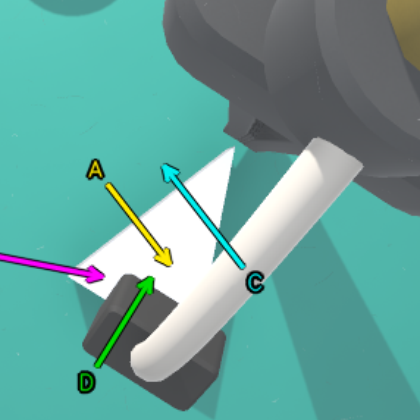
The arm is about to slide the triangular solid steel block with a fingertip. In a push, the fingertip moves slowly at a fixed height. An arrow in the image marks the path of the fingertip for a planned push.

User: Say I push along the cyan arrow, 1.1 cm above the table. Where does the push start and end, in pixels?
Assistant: From [242, 266] to [164, 167]

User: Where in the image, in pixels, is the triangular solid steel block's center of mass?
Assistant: [163, 256]

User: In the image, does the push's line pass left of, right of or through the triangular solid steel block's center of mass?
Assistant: Right of it

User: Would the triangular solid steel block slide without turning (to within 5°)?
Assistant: No
